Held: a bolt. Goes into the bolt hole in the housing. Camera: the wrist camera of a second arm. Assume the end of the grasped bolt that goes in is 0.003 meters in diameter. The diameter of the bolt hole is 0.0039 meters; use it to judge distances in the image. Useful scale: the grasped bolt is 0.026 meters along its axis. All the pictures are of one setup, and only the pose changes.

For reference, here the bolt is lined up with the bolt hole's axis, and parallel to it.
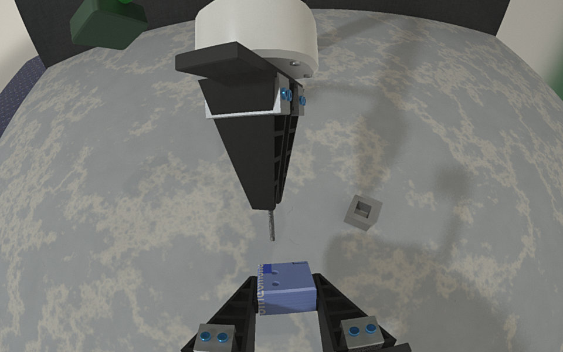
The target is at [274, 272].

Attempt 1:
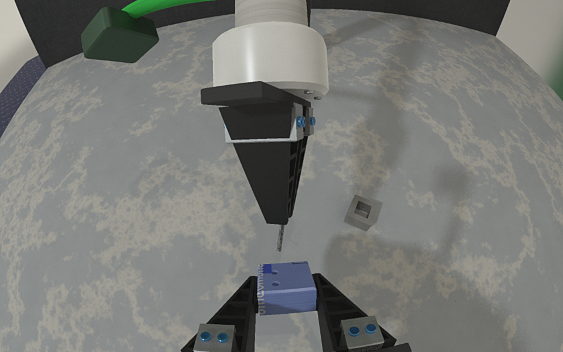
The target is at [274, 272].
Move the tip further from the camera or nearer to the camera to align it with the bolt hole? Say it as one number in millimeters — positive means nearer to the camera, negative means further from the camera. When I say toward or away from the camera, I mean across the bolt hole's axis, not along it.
+9.2
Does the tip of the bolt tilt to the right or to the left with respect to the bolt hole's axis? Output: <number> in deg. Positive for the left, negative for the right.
+9
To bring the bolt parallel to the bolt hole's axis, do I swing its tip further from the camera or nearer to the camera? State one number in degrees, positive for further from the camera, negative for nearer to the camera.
-3

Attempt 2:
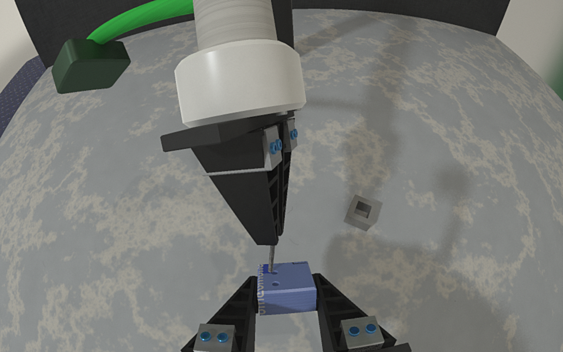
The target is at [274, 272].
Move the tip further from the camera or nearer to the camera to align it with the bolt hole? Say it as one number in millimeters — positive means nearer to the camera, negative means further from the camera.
+1.1
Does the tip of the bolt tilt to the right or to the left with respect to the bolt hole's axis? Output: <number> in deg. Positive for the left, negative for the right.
+8
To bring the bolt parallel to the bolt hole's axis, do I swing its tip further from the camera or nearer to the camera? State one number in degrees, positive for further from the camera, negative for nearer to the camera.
+4

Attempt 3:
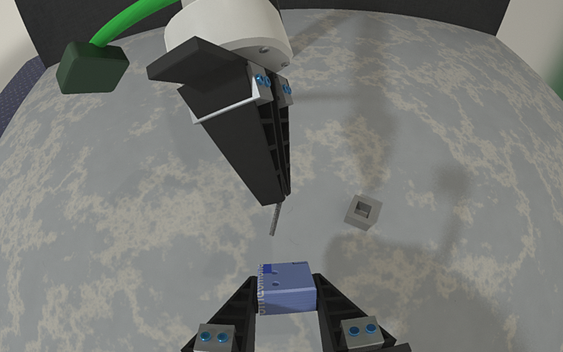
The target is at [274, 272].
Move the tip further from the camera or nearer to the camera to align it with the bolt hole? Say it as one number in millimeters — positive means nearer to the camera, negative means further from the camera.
-1.8
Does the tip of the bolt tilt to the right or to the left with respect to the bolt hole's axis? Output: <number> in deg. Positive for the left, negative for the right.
+15
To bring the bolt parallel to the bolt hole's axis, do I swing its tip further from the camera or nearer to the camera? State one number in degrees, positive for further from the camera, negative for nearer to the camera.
-5

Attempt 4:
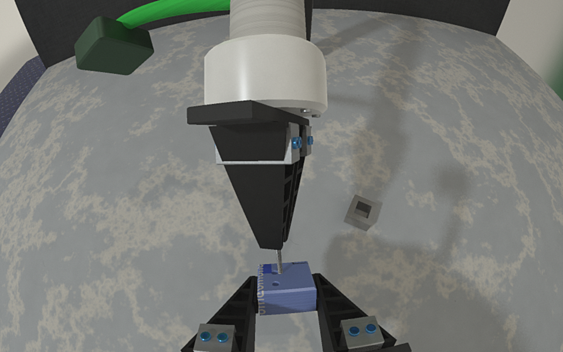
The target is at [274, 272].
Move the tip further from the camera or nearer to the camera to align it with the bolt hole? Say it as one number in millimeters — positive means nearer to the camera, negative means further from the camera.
-1.1
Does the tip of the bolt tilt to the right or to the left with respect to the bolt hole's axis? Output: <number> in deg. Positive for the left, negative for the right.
-2
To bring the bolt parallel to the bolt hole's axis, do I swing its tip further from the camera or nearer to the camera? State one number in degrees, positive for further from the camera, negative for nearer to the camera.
-6

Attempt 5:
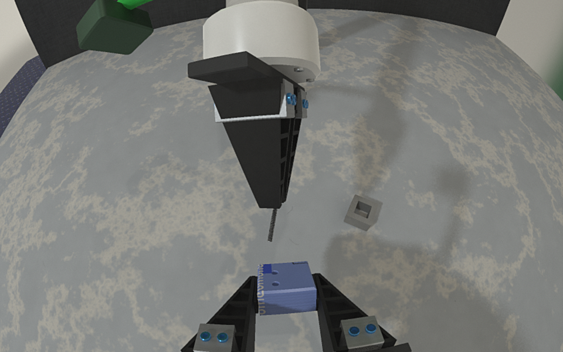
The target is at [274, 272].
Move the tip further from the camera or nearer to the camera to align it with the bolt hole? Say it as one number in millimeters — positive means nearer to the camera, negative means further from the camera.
+0.9
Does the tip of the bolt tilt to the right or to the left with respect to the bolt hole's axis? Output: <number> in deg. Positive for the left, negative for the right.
+13
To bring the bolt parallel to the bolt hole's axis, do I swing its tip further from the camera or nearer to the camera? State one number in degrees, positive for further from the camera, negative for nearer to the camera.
+13

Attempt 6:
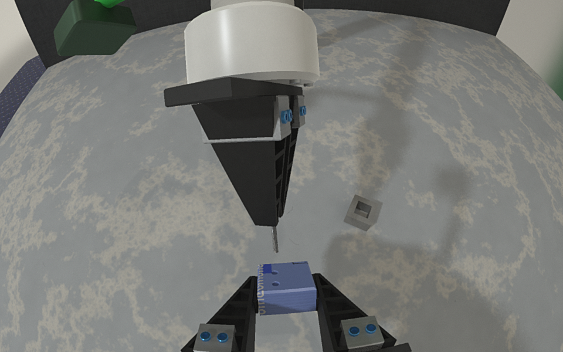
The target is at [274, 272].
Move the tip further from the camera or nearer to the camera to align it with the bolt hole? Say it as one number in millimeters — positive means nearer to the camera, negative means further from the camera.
-0.2
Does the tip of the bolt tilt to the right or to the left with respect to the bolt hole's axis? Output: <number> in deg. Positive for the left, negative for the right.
-2
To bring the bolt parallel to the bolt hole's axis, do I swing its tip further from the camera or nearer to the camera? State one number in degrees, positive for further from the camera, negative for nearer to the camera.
-5
